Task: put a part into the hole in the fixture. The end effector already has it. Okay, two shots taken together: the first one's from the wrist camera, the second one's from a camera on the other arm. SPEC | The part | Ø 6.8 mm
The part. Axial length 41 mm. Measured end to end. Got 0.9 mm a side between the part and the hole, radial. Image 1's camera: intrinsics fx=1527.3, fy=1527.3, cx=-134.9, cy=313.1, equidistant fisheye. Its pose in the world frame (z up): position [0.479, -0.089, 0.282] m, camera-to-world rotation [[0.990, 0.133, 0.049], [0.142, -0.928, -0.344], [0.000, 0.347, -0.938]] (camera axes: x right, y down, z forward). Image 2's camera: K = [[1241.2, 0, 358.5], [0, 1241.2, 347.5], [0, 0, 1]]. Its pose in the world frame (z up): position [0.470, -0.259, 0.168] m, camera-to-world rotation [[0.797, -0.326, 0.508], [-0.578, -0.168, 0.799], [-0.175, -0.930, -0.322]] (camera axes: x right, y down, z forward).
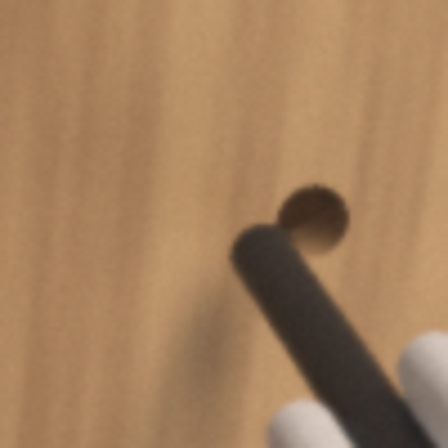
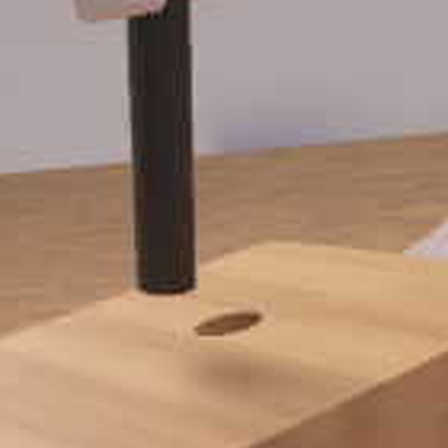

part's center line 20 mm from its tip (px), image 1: (327, 351)

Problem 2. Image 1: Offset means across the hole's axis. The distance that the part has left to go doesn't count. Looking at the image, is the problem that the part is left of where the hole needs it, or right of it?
It's left of it.
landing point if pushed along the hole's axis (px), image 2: (181, 347)
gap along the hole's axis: 7.6 mm
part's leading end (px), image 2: (166, 286)
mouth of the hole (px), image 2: (228, 323)
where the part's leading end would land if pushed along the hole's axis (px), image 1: (243, 230)

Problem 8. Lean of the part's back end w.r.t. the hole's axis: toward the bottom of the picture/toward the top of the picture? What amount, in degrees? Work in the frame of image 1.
10° down

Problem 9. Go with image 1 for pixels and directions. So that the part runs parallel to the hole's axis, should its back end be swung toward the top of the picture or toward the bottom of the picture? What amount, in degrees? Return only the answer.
10° up
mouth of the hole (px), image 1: (312, 221)

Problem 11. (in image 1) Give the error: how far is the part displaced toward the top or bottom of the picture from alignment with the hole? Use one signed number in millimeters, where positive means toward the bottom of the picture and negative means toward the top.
+1.1 mm

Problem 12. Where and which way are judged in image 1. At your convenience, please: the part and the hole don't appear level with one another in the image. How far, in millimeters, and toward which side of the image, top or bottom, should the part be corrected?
Toward the top, 1.1 mm
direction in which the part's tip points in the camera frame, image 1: [-0.11, -0.51, 0.86]
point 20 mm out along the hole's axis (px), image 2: (192, 162)
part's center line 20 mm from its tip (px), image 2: (161, 112)
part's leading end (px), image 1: (259, 251)
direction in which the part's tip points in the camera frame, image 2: [-0.03, 0.93, 0.37]

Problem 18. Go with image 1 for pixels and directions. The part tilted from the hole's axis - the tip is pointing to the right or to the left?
left

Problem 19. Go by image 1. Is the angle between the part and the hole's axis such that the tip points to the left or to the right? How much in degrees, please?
6° left
